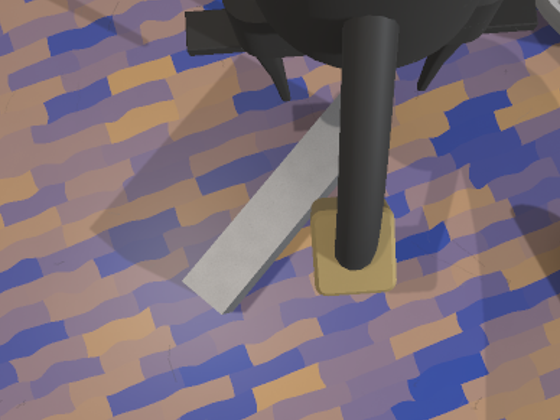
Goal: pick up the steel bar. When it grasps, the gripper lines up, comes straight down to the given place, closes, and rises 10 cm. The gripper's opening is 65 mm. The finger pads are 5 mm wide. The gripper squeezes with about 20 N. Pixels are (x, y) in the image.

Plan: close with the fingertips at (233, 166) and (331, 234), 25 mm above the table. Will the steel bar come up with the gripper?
Yes
